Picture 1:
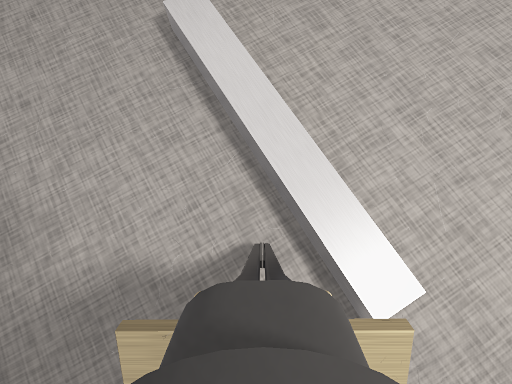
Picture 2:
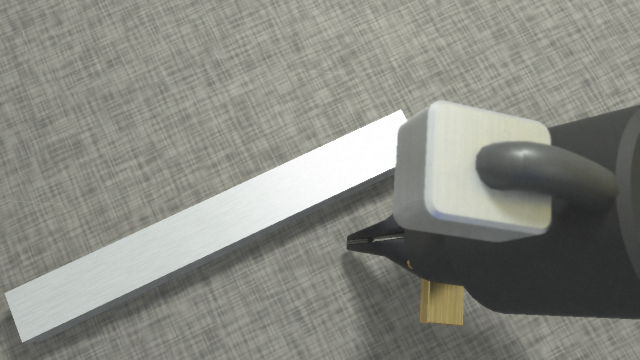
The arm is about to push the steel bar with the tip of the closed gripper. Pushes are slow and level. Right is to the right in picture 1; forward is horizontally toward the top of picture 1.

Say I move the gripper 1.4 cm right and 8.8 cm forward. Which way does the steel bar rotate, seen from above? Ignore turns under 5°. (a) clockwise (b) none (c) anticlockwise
c

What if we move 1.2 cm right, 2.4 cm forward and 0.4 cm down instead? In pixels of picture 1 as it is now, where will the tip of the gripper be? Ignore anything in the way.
(281, 207)

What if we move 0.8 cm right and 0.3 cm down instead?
(276, 246)
